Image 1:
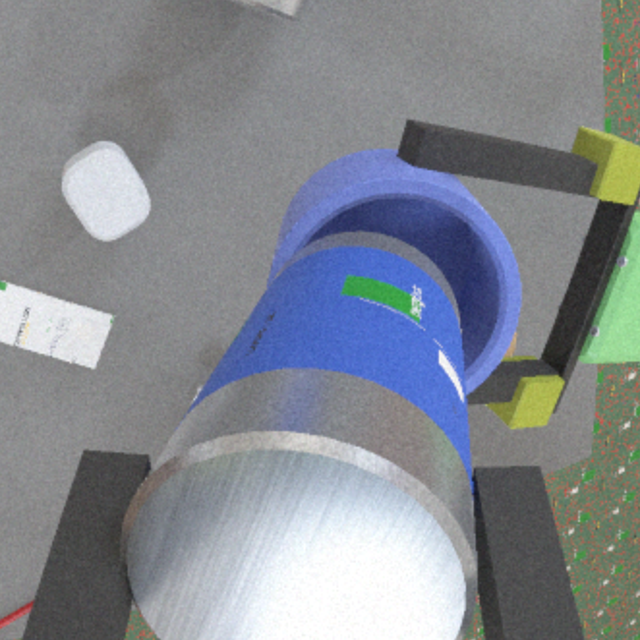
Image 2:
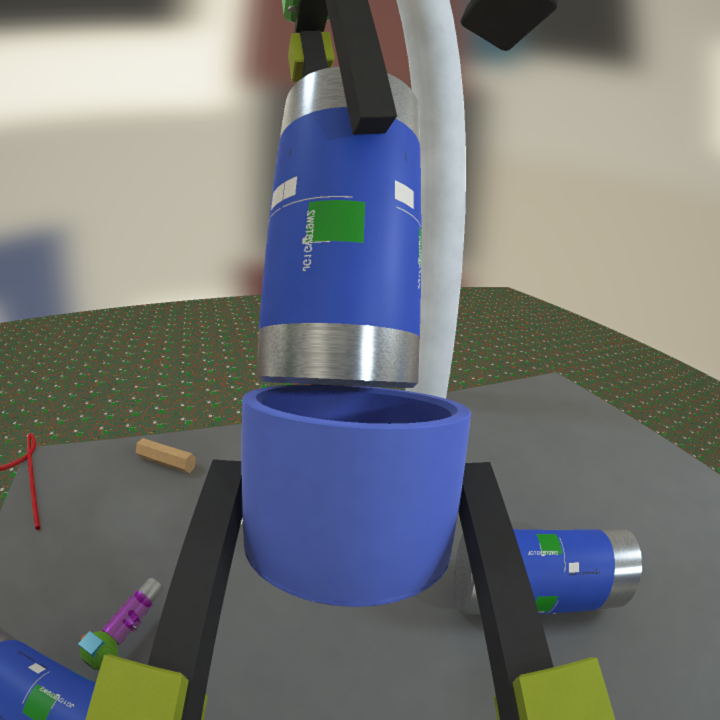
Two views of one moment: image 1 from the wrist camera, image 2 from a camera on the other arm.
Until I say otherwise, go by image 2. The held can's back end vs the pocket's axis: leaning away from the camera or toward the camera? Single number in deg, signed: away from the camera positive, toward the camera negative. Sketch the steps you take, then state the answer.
If it were straight, the held can would be seen about 82° from end-on
It's seen about 90° from end-on
Its back end leans 90 - 82 = 8° away from the camera, so its leading end points toward the camera
So: 8

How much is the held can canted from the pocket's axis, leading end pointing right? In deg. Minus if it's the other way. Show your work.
Leading end at (337, 385)
50 mm back along its center line: (343, 260)
If it were straight, that would be at (345, 256)
The difference has a component of 2.7 px left
At about 2.53 px/mm, that's 2.7 / 2.53 = 1.1 mm
Its back end leans asin(1.1 / 50) = 1° that way, so its leading end points right
So: 1

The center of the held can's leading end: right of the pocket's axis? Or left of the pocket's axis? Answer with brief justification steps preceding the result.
Leading end at (337, 385), pocket at (357, 400)
Gap along the axis ≈ 3.9 mm
Pushed straight in, it lands at (336, 395)
Its miss has a component of 20.7 px left
Scale that way ≈ 2.65 px/mm
Offset = 20.7 / 2.65 = 7.8 mm
So: left

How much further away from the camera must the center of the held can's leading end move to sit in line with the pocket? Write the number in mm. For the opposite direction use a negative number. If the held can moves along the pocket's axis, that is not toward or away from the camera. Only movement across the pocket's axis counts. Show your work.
Image 2: leading end at (337, 385), pocket at (357, 400)
Image 1: leading end at (361, 325), pocket at (395, 305)
Let g be the gap along the axis, d the offset away from image 2's camera, and s the offset to the right in image 2
s ≈ -7.8 mm
In image 2 it looks 5.4 mm out along the axis: 0.99 g + 0.17 d = 5.4
In image 1 it looks -12.0 mm across the axis (right is positive): -0.88 d + 0.47 s = -12.0
Solving: g = 3.8 mm, d = 9.5 mm
So: -9.5

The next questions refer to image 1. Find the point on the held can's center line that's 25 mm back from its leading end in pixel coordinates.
(353, 356)

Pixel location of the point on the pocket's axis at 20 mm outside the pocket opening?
(400, 328)

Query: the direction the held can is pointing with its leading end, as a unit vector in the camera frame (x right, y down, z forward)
[0.12, -0.29, 0.95]

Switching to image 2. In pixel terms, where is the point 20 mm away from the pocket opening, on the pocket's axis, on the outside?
(360, 345)

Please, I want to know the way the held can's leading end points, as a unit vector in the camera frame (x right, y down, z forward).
[-0.04, 1.00, -0.06]

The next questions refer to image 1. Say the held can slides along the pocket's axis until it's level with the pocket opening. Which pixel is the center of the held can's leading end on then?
(360, 321)

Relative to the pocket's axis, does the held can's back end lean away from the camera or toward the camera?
toward

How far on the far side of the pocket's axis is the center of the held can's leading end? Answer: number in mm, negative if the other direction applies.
3.3

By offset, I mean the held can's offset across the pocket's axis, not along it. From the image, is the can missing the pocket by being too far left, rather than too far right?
Yes

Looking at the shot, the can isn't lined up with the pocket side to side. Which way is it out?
Left
